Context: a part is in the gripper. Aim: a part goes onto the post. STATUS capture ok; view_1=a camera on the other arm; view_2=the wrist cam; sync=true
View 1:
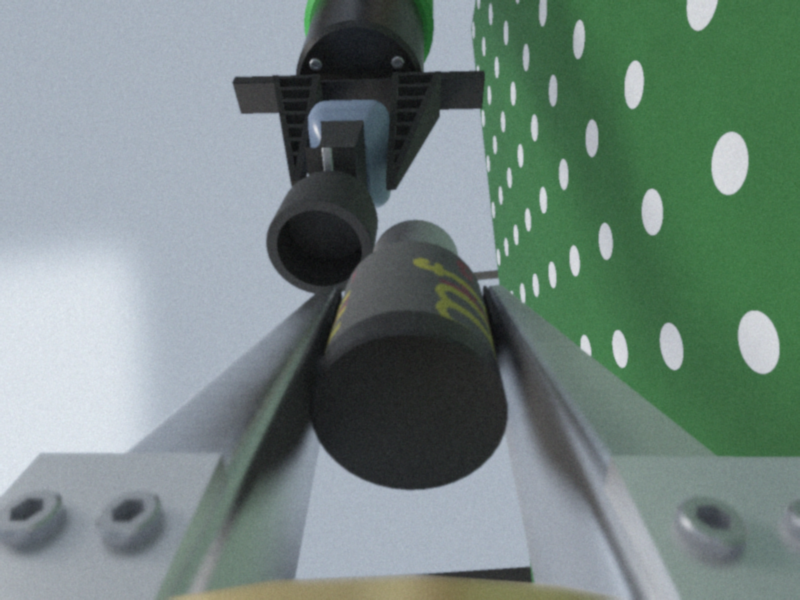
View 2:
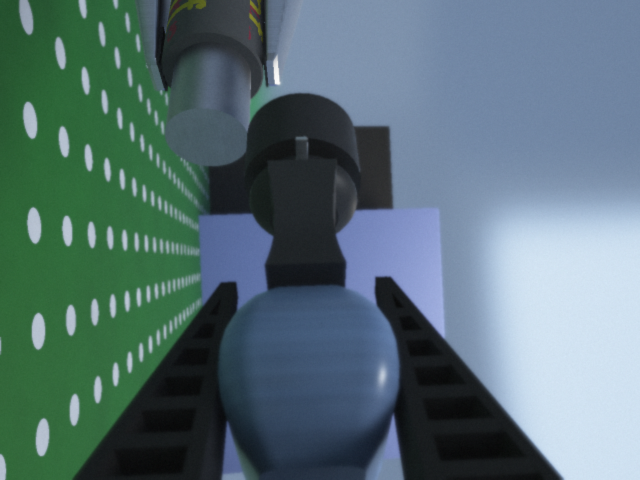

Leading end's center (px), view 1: (319, 250)
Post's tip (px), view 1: (415, 261)
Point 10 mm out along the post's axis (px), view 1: (415, 248)
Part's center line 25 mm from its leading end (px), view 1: (332, 211)
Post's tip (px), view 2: (207, 138)
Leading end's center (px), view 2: (301, 138)
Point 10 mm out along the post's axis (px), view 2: (205, 166)
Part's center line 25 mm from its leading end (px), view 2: (303, 203)
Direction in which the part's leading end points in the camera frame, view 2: [-0.05, -0.76, 0.65]
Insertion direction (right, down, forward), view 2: [-0.05, -0.84, 0.53]
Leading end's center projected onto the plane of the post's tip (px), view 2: (301, 130)
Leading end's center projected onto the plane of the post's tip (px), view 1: (317, 253)

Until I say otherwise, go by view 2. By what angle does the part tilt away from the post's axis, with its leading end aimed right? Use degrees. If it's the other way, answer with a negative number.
1

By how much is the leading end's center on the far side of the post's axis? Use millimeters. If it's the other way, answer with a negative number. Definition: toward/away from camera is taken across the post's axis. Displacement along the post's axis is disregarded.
-5

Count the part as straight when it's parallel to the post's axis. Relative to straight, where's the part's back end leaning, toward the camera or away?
It's leaning toward the camera.
